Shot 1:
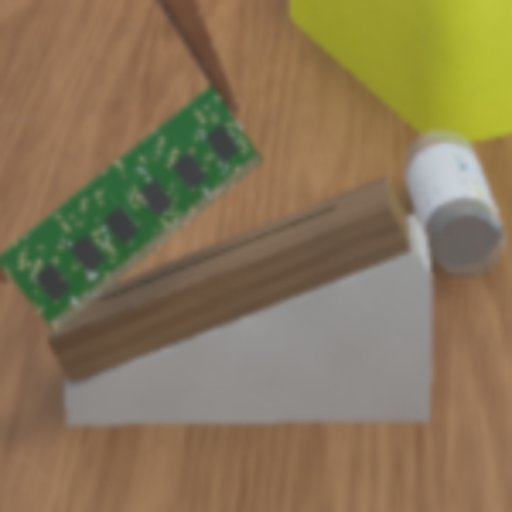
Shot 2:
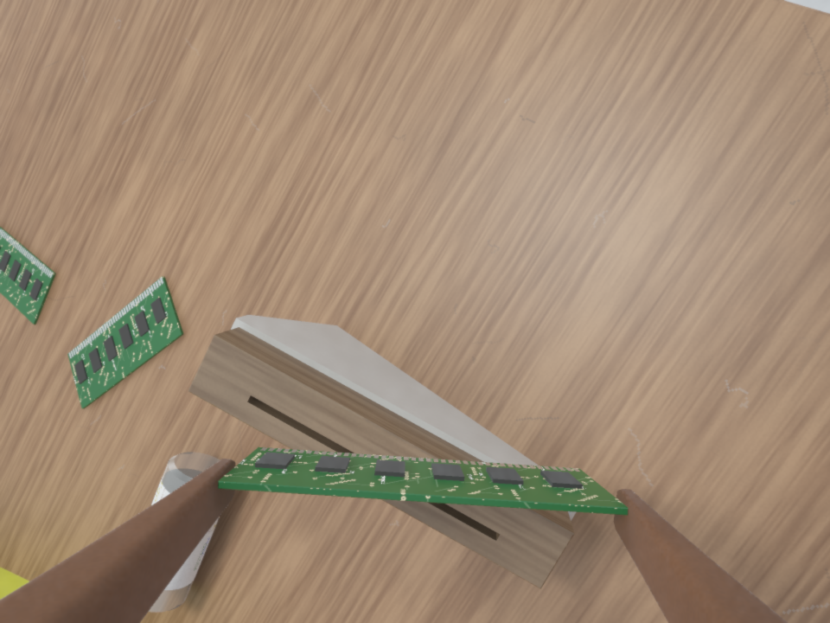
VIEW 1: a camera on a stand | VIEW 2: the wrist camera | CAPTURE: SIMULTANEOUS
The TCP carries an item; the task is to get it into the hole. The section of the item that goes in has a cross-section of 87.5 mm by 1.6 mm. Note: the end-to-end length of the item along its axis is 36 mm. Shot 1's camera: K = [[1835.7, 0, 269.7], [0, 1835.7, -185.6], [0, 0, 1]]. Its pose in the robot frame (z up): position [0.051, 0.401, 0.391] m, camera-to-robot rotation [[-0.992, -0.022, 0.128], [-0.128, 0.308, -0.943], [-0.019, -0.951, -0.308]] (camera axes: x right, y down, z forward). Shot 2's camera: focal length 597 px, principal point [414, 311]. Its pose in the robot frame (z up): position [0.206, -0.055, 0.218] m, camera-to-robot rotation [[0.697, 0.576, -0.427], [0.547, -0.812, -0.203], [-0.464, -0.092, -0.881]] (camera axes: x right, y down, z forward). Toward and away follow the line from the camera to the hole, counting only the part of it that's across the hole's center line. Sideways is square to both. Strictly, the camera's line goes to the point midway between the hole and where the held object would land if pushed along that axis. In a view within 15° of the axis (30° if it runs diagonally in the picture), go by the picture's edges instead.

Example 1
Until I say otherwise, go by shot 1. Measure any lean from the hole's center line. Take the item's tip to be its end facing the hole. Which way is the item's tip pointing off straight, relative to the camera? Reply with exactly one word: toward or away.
away
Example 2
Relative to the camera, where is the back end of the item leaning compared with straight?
Toward the camera
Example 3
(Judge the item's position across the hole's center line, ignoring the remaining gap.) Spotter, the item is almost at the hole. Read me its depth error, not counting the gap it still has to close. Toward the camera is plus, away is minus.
+13.1 mm
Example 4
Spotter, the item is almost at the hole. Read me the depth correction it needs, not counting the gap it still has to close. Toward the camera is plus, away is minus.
-13.1 mm
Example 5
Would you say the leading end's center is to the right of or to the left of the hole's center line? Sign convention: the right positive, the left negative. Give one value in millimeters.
-15.2
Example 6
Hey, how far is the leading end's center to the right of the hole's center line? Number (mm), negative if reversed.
-15.2
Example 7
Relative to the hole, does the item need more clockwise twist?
Yes.
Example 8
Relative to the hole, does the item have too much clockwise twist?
No.
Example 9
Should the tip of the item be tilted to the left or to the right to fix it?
The tip should be tilted to the left.
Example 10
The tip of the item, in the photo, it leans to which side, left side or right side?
right
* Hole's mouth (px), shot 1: [217, 253]
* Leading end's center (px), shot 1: [160, 244]
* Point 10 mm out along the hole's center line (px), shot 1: [204, 230]
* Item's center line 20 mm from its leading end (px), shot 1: [129, 203]
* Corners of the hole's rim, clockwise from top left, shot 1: [104, 296], [332, 206], [332, 210], [103, 300]
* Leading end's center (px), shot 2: [419, 460]
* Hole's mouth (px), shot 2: [371, 467]
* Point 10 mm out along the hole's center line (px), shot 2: [365, 479]
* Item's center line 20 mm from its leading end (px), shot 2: [422, 479]
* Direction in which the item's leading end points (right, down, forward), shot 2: [-0.02, 0.02, 1.00]
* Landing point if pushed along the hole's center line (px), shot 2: [427, 437]
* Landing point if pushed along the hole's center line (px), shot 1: [186, 292]
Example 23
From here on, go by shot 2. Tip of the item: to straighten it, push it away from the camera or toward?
Toward
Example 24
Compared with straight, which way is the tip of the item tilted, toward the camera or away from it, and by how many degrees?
Away from the camera, 10°
